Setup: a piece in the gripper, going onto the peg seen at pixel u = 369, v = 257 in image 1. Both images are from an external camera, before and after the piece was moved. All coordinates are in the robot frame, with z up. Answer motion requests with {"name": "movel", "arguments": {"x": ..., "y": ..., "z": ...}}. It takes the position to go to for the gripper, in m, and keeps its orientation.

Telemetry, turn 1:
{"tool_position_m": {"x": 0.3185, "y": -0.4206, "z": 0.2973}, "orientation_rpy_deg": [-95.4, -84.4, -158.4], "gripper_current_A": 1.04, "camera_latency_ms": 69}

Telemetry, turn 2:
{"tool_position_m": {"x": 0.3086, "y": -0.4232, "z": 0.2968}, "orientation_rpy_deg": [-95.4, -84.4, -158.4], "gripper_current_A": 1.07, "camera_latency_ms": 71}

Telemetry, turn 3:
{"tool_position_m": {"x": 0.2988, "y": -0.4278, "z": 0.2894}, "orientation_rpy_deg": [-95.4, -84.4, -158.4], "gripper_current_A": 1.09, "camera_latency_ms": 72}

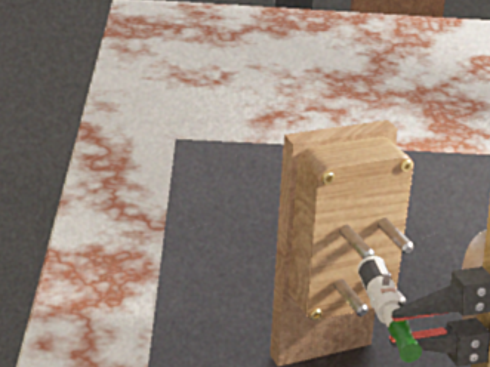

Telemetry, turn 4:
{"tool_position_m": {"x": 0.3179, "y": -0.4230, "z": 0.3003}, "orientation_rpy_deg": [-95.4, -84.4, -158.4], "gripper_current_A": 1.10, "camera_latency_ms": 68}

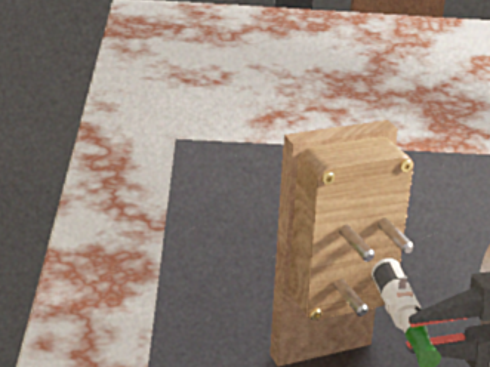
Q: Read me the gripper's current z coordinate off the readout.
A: 0.3003 m
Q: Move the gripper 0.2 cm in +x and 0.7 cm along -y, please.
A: {"name": "movel", "arguments": {"x": 0.3199, "y": -0.4300, "z": 0.3003}}
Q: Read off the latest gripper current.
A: 1.10 A
